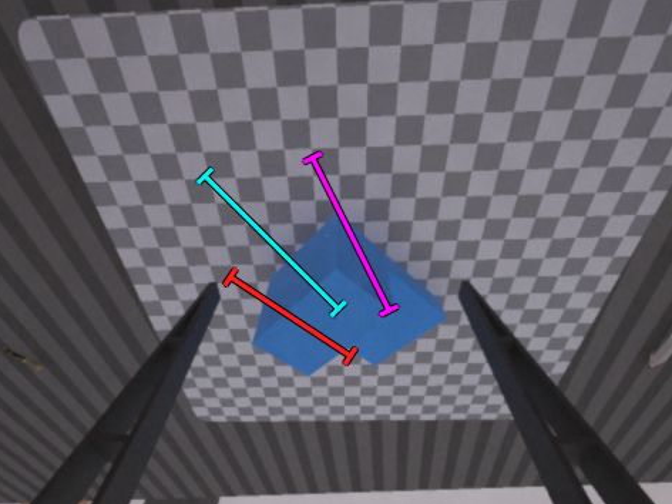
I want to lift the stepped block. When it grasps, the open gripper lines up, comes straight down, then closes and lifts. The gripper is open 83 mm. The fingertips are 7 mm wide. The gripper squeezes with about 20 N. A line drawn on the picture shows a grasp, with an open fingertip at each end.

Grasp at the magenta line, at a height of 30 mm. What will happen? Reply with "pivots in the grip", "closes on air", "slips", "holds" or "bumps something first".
slips
